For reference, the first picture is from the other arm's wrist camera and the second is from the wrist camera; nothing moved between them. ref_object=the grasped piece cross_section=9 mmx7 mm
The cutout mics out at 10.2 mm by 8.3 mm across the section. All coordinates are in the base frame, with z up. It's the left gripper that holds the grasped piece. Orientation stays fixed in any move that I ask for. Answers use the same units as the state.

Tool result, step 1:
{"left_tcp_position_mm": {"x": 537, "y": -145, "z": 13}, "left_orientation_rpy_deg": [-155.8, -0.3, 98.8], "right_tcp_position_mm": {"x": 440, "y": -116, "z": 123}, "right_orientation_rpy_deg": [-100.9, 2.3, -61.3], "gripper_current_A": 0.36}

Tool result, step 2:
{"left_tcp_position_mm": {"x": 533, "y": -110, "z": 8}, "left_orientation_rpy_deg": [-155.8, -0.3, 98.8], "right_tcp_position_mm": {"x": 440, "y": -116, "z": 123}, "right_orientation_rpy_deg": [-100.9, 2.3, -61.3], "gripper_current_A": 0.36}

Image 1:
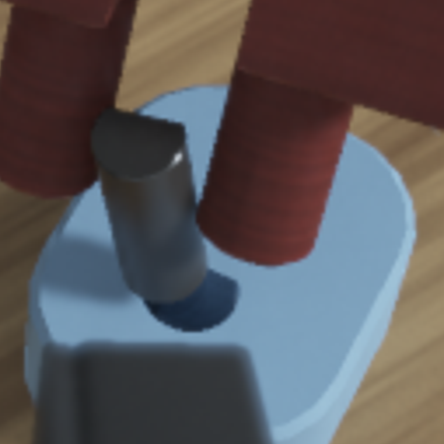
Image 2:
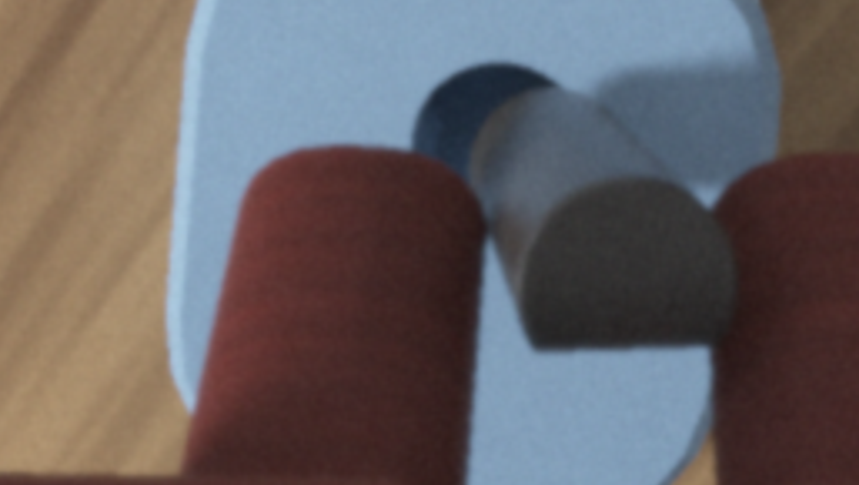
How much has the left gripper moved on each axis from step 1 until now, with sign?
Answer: {"x": -4, "y": 35, "z": -5}

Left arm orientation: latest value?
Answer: [-155.8, -0.3, 98.8]

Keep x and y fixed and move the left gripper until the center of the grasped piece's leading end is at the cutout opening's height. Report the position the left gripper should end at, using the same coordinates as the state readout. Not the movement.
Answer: {"x": 533, "y": -110, "z": 5}

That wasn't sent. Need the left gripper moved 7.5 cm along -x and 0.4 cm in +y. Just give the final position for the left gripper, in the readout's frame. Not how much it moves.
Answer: {"x": 458, "y": -106, "z": 8}
